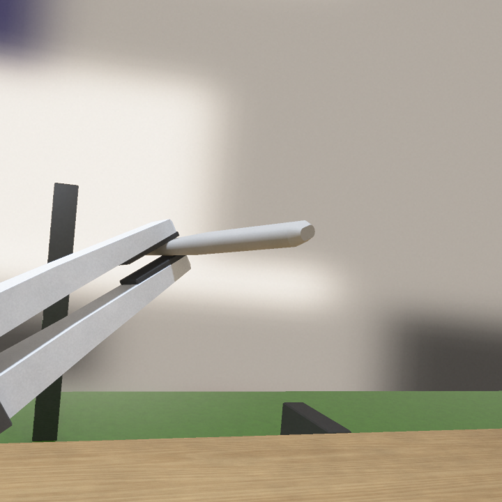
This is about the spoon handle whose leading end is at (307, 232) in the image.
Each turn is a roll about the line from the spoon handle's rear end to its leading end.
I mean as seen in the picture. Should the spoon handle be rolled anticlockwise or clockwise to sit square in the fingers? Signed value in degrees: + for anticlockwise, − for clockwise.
8
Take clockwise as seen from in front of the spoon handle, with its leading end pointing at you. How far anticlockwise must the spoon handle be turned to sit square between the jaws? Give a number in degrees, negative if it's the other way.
8
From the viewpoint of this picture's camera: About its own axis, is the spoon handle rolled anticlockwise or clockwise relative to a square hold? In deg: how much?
8 degrees clockwise
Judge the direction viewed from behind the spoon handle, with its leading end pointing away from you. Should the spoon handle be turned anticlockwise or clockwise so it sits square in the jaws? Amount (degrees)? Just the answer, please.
8 degrees clockwise
